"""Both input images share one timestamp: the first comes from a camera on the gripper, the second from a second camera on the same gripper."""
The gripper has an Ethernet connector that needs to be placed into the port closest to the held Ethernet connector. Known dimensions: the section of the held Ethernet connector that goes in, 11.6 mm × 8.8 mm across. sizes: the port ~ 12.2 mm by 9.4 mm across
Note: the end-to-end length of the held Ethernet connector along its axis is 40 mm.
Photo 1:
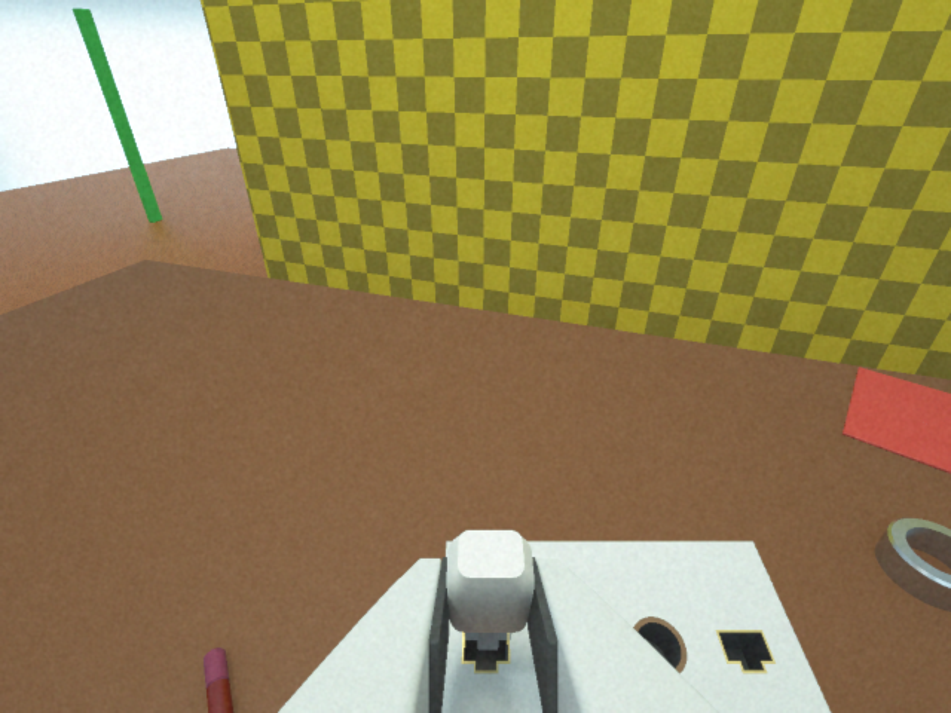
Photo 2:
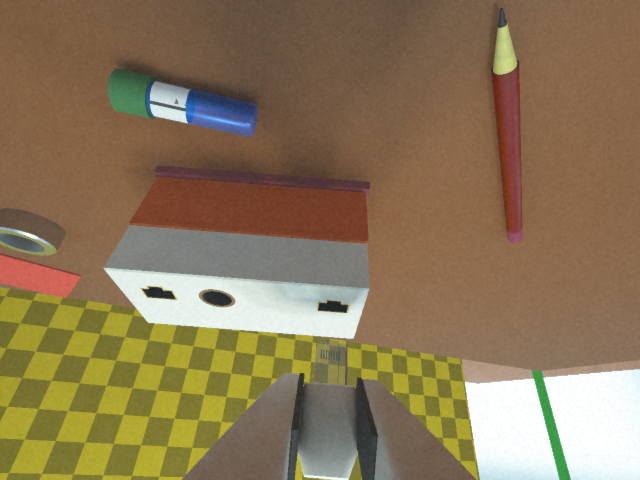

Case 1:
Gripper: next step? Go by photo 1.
It's lined up and straight, so push it straight in.

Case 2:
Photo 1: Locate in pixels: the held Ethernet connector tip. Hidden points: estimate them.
[487, 625]

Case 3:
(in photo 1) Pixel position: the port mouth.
[485, 646]

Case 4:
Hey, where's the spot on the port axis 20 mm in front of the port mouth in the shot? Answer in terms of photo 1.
[486, 619]

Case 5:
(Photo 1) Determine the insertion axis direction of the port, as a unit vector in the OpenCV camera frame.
[0.00, 0.75, 0.66]

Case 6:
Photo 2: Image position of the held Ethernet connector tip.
[331, 346]

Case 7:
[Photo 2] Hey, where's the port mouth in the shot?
[333, 307]

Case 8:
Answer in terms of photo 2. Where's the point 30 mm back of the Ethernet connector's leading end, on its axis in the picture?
[327, 439]

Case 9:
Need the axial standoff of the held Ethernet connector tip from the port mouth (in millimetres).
16 mm

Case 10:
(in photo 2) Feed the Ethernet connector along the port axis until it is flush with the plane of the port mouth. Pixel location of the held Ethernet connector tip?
[332, 307]

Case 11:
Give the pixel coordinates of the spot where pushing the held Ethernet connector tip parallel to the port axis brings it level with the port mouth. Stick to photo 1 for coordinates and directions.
[486, 646]
